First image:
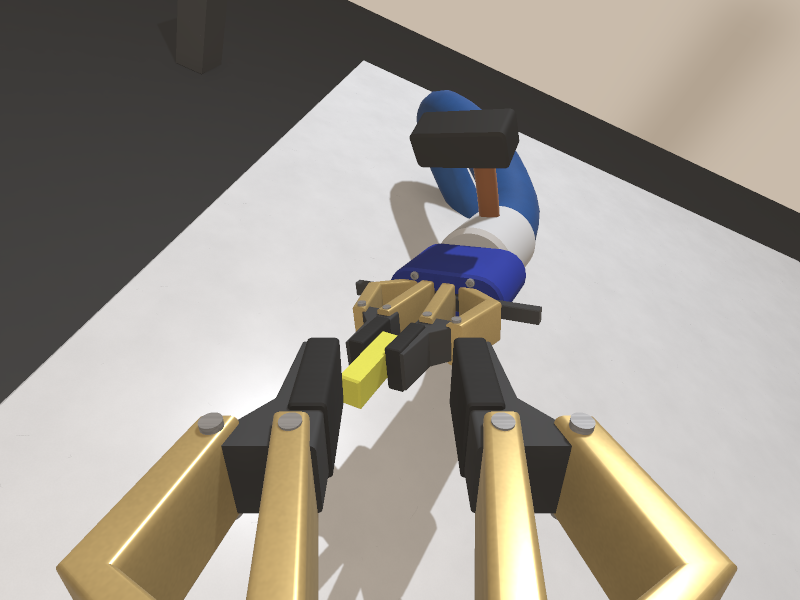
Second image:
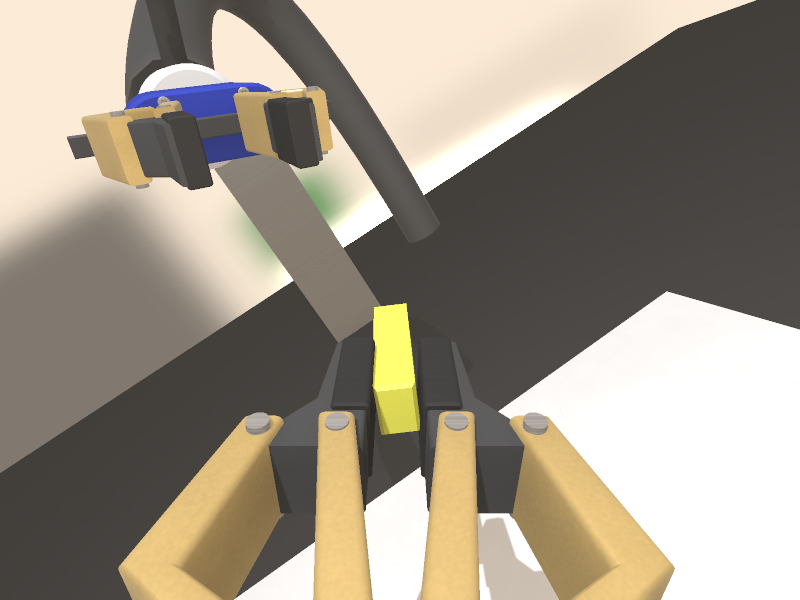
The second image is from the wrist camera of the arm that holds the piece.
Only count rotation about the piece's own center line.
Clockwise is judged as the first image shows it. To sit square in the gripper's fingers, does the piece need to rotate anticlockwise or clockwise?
Anticlockwise
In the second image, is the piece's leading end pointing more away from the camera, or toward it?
Away
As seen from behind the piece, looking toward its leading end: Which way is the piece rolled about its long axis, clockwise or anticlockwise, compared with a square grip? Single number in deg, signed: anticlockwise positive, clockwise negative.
7
